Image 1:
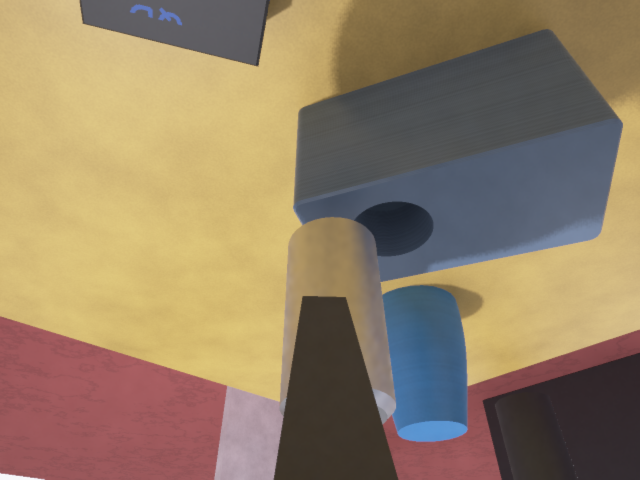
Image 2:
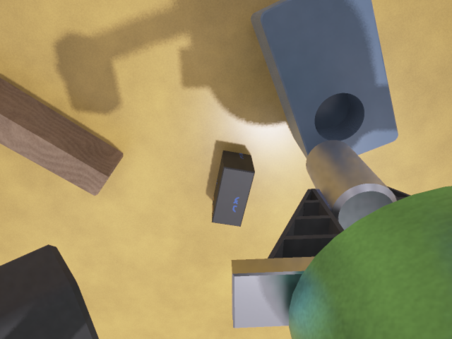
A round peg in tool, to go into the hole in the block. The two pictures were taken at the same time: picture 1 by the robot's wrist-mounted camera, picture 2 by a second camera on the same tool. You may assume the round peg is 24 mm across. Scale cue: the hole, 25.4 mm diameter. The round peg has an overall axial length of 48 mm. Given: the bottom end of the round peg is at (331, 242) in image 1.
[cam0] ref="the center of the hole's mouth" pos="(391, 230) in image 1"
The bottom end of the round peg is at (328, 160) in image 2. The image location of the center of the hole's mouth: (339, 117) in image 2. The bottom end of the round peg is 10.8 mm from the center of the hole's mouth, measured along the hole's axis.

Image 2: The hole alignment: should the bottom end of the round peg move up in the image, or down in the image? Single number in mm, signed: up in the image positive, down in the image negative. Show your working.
Tip at (328, 160), hole at (339, 117)
Gap along the axis ≈ 10.8 mm
Pushed straight in, it lands at (322, 152)
Its miss has a component of 34.9 px down in the image
Scale that way ≈ 1.82 px/mm
Offset = 34.9 / 1.82 = 19.2 mm
Answer: +19.2
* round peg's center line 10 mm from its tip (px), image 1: (332, 271)
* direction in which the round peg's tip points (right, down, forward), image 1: [-0.01, -0.74, 0.67]
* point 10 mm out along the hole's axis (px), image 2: (346, 123)
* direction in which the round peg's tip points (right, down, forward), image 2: [0.02, -0.44, 0.90]
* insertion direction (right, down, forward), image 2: [-0.02, -0.44, 0.90]
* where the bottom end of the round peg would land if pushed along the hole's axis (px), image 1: (331, 214)
